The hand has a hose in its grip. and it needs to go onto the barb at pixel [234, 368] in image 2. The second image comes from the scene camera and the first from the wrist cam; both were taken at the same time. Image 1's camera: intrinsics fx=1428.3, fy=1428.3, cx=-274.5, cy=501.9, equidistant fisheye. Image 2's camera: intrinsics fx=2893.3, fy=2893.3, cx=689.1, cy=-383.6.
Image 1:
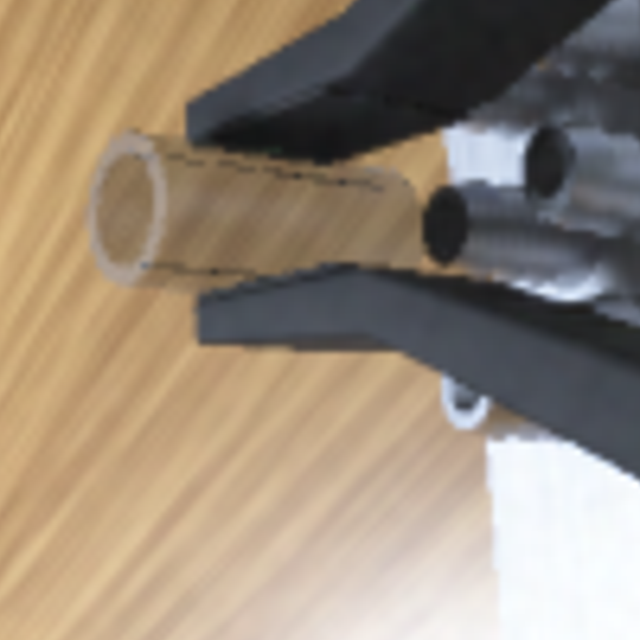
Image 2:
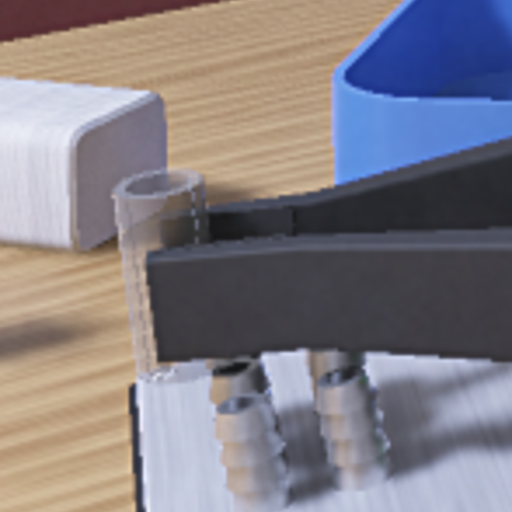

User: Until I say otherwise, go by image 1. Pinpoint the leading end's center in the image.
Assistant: [381, 238]
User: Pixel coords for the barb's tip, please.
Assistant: [444, 225]
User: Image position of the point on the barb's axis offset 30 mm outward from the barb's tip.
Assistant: [204, 198]
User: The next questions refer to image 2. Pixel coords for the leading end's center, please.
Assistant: [181, 367]
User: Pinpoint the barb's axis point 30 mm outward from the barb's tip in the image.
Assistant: [199, 207]
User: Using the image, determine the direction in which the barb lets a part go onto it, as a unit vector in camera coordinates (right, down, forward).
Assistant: [0.19, 0.97, 0.13]
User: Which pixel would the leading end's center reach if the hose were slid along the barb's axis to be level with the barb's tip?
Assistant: [184, 379]
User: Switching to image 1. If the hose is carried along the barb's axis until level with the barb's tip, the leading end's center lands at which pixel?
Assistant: [396, 240]
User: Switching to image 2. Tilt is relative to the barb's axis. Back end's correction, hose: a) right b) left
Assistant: b
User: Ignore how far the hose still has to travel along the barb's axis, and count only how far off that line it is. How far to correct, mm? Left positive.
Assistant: -9.0 mm
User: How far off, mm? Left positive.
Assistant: 9.0 mm
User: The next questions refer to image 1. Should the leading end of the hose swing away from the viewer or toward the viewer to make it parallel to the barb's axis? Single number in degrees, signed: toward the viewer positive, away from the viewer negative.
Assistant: 5
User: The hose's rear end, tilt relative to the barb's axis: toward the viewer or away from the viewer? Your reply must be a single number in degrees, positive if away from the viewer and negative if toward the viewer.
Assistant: -5
